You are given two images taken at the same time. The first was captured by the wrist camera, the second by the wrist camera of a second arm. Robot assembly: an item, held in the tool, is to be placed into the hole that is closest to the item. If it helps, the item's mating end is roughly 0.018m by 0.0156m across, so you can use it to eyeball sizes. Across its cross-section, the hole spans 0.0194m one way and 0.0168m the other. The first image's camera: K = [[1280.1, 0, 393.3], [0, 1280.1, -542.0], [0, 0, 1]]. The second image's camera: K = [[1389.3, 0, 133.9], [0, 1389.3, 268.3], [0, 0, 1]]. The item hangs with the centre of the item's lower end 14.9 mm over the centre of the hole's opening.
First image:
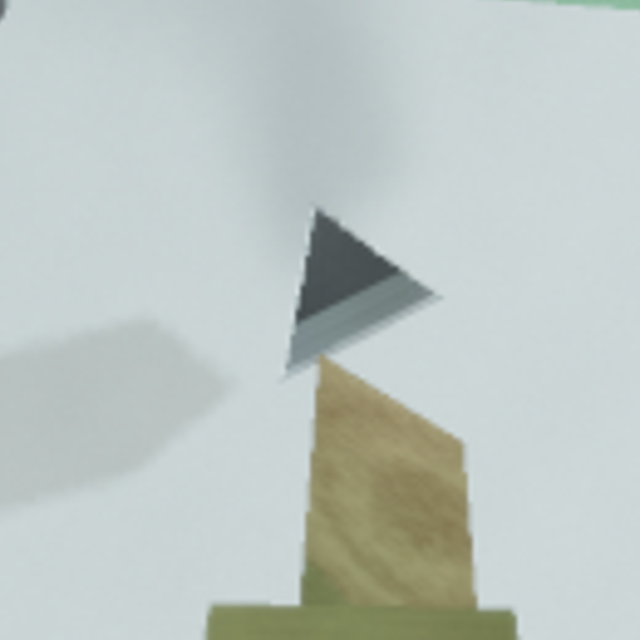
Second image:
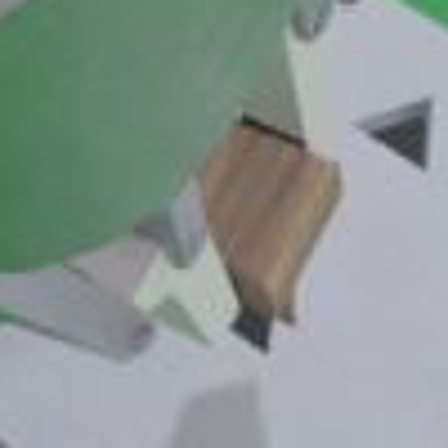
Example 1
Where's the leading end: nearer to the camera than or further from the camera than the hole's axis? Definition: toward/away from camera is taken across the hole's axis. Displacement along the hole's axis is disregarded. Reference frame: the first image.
Further
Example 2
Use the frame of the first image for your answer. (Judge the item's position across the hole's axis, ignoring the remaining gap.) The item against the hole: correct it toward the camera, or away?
toward the camera
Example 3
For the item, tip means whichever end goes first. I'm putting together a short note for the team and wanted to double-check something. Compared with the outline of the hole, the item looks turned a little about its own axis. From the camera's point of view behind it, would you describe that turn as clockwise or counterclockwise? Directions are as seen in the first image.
Counterclockwise
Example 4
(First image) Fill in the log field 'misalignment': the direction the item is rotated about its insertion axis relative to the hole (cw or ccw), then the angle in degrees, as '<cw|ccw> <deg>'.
ccw 9
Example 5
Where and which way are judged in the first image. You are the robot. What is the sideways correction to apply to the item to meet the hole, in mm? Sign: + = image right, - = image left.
+2 mm
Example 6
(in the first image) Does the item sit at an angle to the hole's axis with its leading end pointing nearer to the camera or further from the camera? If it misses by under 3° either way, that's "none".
Further
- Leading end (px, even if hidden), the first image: [366, 432]
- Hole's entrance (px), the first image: [347, 294]
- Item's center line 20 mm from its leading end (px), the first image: [362, 592]
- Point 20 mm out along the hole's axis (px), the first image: [384, 423]
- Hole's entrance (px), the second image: [245, 308]
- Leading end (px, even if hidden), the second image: [268, 287]
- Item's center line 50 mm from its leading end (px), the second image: [236, 196]
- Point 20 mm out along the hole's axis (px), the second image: [249, 261]
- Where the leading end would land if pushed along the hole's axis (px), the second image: [264, 321]
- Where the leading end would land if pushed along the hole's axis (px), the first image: [339, 335]
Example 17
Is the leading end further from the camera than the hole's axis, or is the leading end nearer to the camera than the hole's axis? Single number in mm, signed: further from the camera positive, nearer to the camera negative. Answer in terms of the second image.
-3
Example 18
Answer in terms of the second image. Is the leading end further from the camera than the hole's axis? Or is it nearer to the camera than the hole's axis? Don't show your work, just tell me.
Nearer
